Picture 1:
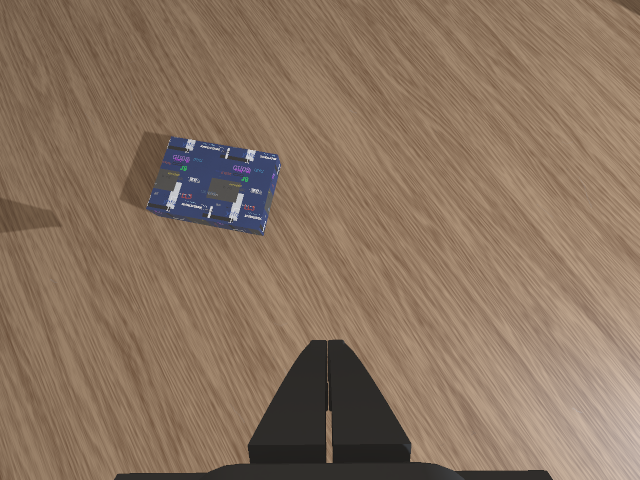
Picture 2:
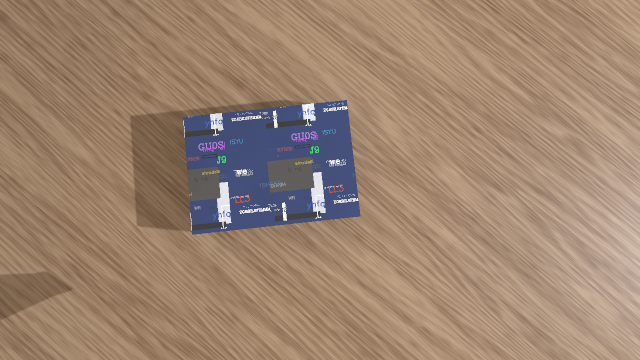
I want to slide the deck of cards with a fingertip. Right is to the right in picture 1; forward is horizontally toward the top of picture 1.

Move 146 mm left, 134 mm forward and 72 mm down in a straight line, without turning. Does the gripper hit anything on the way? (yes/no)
no
